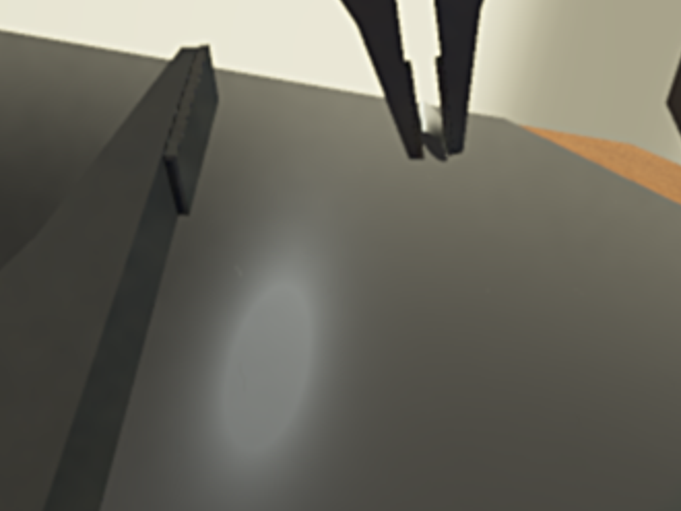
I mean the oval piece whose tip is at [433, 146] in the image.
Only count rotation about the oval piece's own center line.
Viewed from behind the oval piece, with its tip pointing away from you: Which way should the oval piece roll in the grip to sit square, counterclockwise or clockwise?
counterclockwise
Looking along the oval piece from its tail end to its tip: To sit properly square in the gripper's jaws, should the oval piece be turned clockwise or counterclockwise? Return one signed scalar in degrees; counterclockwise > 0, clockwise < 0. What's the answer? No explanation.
31
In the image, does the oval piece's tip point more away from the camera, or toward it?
toward
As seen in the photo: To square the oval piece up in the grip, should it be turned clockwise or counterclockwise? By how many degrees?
clockwise, 31°
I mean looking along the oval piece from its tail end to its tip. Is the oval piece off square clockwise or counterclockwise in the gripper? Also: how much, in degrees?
clockwise, 31°
